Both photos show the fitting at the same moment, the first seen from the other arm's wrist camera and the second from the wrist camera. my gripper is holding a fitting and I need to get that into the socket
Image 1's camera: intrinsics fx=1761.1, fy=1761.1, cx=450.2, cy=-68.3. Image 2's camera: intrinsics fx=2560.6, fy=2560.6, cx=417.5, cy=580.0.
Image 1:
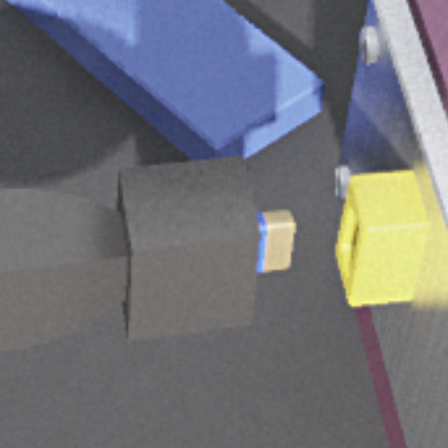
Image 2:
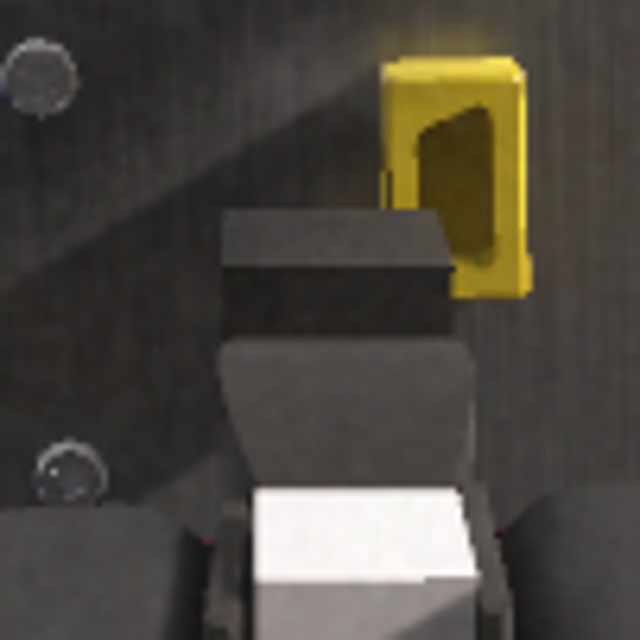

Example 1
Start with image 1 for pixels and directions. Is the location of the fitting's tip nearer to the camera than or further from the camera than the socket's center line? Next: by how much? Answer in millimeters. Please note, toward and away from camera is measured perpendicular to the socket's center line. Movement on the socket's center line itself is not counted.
further, 11.9 mm
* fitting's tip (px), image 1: (289,235)
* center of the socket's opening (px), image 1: (349,241)
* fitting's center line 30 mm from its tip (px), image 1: (52,264)
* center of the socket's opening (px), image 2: (456,189)
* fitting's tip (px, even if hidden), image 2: (327,340)
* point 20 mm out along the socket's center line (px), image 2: (473,245)
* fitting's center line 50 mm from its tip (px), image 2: (355,612)
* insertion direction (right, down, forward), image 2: [-0.04, -0.30, 0.95]
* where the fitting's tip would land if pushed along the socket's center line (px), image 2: (327,323)
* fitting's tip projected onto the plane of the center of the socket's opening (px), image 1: (327,232)

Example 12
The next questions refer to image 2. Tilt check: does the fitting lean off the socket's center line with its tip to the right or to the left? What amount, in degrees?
left, 1.3°

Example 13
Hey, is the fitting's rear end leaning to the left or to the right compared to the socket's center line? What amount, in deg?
right, 1.3°

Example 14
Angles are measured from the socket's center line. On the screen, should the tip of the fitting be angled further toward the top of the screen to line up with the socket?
No

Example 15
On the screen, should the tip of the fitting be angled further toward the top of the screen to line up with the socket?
No
